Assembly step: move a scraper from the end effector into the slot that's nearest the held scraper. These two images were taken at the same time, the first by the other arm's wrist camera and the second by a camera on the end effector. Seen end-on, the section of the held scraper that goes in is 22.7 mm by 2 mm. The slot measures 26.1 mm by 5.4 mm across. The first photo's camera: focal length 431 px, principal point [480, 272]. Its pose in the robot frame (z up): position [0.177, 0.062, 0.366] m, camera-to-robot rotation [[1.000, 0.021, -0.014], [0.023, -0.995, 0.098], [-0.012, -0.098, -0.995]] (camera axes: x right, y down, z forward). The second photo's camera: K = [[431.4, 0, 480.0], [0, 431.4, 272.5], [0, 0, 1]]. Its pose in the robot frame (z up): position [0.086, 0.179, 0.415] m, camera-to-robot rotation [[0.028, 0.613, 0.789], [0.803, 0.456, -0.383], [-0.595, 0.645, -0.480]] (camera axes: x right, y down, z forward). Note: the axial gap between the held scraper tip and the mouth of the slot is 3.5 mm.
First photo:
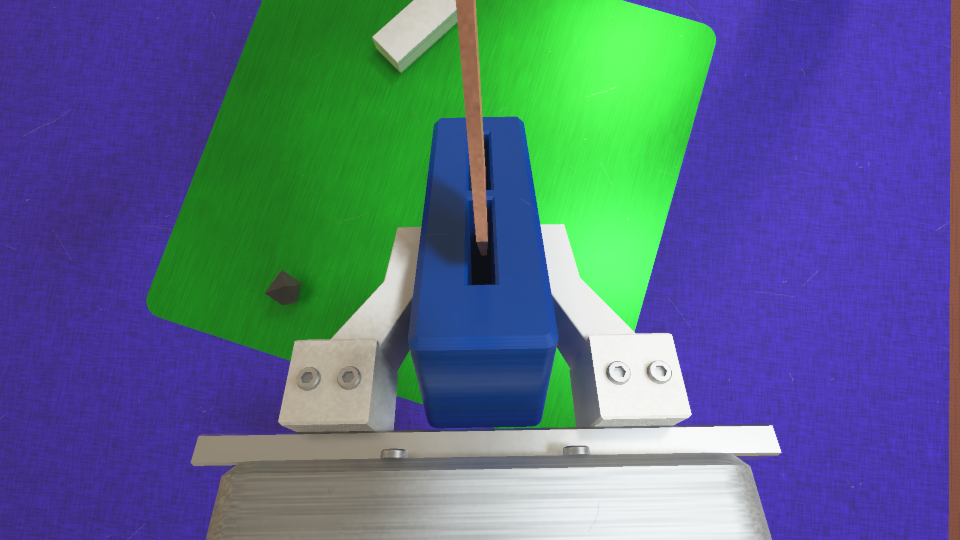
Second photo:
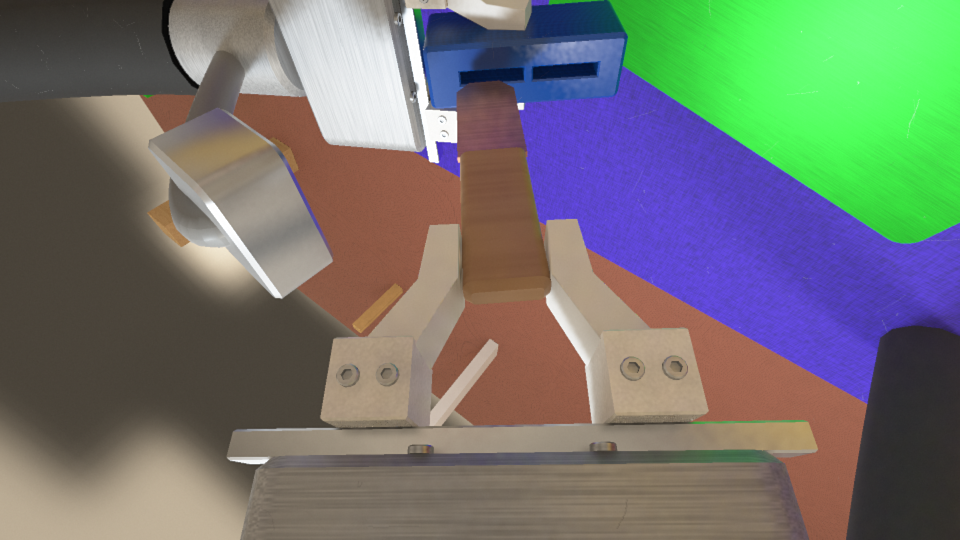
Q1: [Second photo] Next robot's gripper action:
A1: Tilt the scraper's tail end 2° left and 2° to the far side, pivoting on its tip. Move the scraper 3 mm right. Then guide it straight in.
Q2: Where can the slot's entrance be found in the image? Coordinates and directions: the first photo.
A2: [480, 236]
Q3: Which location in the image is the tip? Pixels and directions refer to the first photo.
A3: [483, 234]
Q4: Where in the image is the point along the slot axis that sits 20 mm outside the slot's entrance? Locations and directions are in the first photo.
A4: [479, 152]
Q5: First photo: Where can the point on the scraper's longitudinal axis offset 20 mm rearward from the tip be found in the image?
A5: [477, 142]
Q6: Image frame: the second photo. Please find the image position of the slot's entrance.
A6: [492, 76]
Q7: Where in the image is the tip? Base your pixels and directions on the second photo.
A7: [484, 83]
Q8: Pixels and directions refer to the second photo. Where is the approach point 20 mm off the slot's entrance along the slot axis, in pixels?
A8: [493, 102]
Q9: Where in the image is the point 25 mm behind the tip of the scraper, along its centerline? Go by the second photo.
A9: [487, 114]
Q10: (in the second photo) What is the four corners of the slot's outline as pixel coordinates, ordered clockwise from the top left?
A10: [459, 72], [524, 68], [524, 81], [461, 85]
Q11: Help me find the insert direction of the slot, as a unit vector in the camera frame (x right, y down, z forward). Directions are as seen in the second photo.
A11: [-0.01, -0.78, 0.63]
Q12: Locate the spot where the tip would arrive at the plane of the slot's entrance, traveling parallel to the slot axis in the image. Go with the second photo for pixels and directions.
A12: [484, 78]
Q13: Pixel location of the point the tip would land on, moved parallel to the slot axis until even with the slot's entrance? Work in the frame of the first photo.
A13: [483, 247]
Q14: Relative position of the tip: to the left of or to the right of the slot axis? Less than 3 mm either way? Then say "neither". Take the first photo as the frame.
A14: neither
